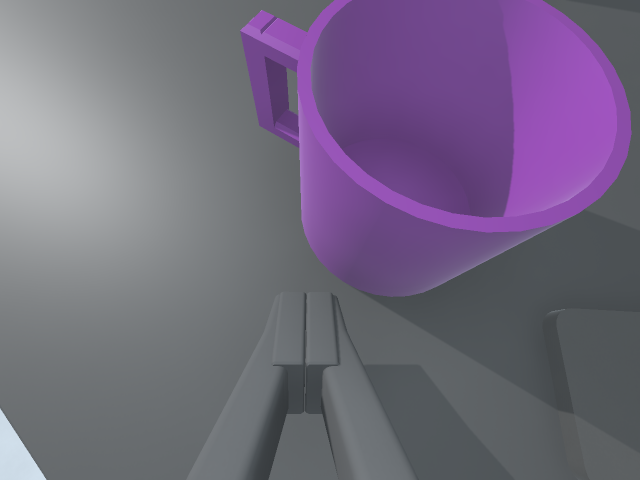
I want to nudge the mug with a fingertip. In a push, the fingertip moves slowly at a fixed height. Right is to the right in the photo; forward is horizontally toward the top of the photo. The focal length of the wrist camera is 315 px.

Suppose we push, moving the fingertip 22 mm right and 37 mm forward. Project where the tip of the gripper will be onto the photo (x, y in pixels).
[360, 225]

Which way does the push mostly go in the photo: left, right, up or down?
up

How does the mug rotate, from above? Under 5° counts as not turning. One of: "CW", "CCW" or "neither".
neither

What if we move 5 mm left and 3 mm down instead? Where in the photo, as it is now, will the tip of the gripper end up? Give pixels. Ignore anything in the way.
[293, 316]
